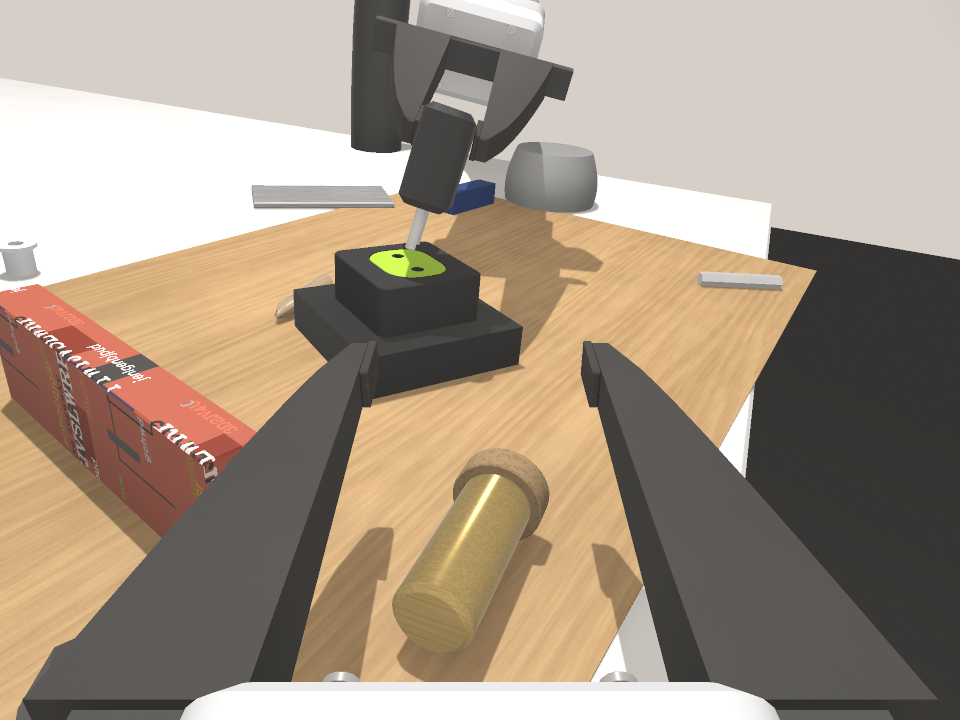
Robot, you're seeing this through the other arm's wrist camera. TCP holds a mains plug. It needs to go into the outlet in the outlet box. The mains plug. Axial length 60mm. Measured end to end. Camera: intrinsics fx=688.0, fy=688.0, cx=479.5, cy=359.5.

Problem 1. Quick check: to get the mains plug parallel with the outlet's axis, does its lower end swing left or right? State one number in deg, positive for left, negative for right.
-15
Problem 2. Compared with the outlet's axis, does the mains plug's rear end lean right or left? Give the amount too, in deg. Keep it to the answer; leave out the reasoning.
right, 15°
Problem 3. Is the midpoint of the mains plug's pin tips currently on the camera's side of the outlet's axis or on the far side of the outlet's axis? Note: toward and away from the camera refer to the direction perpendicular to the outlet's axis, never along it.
camera's side
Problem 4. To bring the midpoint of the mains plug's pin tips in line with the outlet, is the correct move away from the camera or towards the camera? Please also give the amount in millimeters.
away, 3.8 mm
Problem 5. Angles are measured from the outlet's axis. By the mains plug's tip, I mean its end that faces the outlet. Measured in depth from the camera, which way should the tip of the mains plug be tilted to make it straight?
Away from the camera
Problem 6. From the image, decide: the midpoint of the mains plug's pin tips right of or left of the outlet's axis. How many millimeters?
right, 1.8 mm
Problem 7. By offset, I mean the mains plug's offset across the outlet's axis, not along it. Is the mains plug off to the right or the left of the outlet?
It's off to the right.
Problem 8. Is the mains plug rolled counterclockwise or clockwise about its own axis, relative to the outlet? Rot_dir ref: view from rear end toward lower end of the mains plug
clockwise
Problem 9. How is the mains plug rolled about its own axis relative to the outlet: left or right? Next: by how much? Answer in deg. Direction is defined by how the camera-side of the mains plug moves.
left, 37°
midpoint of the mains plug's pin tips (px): (412, 246)
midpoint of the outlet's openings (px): (407, 262)
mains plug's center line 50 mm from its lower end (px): (446, 134)
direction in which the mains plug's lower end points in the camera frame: [-0.32, 0.91, 0.28]
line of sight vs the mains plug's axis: 81°
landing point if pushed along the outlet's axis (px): (411, 265)
